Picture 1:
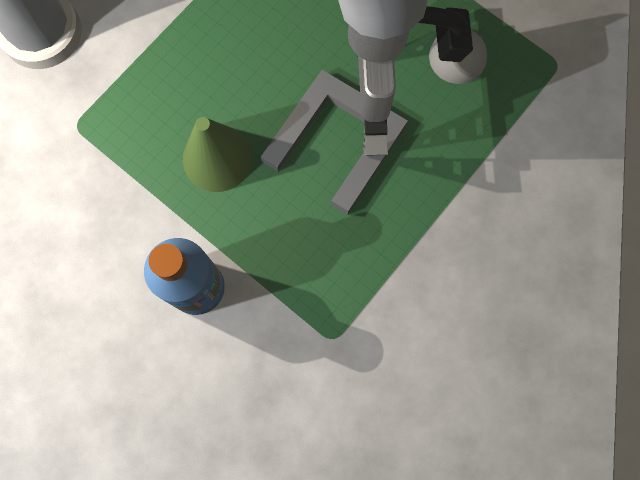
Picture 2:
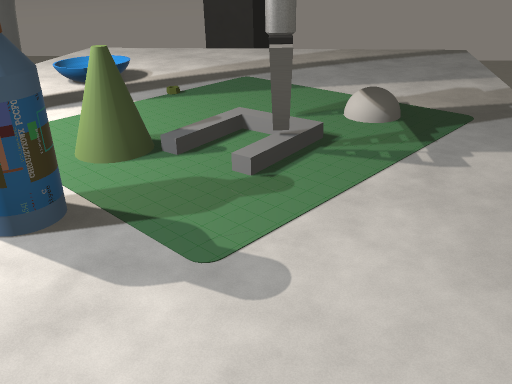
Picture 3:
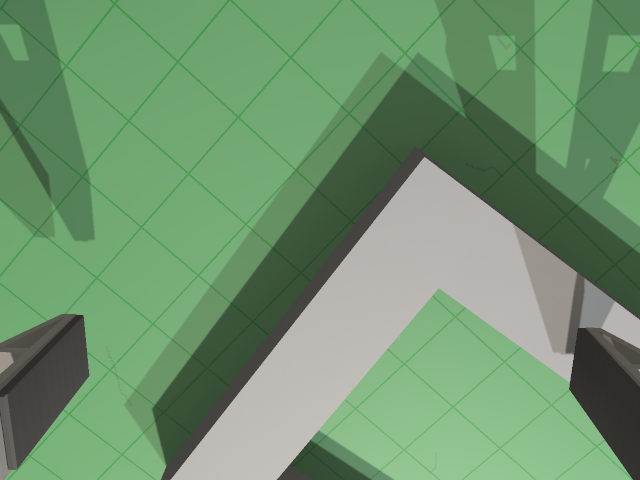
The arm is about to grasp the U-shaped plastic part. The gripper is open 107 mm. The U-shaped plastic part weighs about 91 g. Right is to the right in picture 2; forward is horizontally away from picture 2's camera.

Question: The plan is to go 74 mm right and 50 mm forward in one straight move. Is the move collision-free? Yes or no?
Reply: Yes
